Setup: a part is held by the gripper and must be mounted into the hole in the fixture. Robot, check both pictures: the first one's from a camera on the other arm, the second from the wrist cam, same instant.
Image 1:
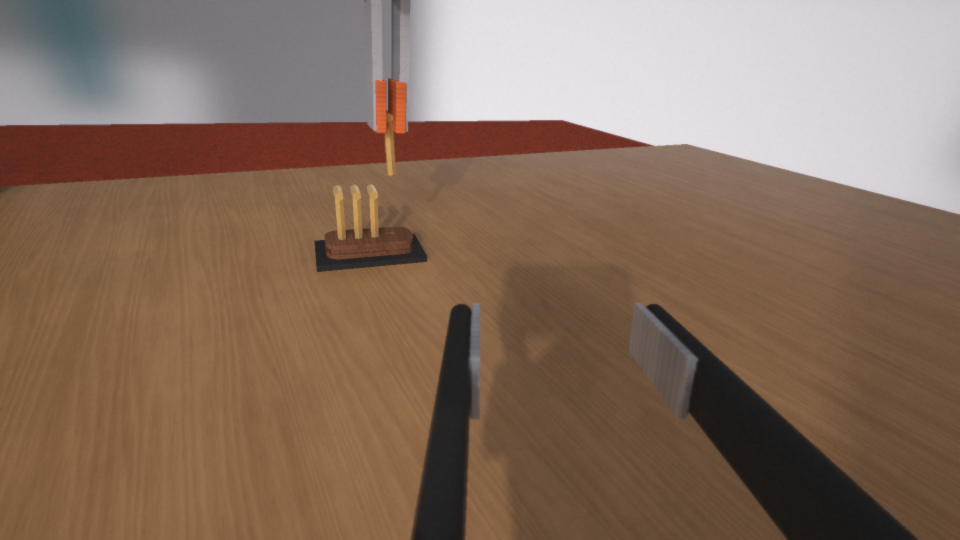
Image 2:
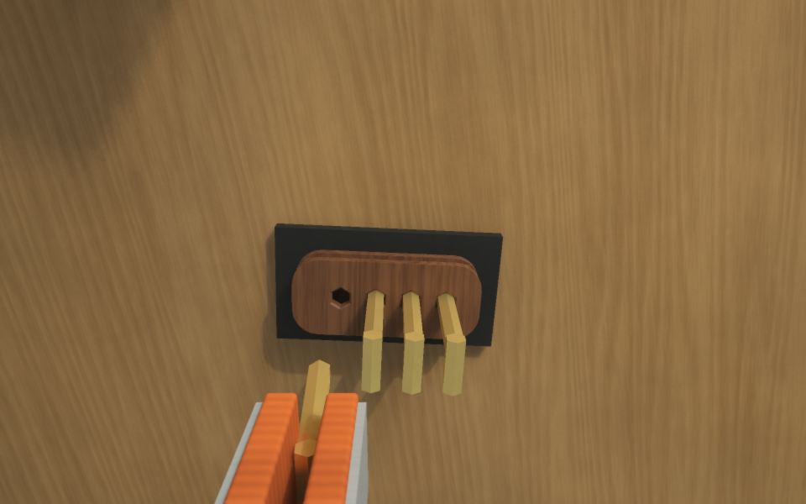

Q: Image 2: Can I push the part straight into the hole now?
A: No. Swing the part's tail end 3° left and 4° farther from the camera, pivoting on its tip. Roll it 3° clockwise, as seen from its tail end. Shift the part 0.13 cm right and 0.09 cm closer to the camera. Then guide it straight in.
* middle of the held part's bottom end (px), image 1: (391, 174)
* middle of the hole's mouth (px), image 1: (390, 234)
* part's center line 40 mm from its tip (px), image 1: (387, 114)
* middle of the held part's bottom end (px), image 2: (319, 369)
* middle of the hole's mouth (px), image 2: (340, 298)
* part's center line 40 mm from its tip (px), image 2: (308, 465)
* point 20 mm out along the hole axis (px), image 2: (334, 325)
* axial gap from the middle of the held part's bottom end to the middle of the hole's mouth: 4.50 cm
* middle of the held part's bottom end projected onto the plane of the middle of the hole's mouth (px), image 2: (336, 300)
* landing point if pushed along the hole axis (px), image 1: (392, 233)
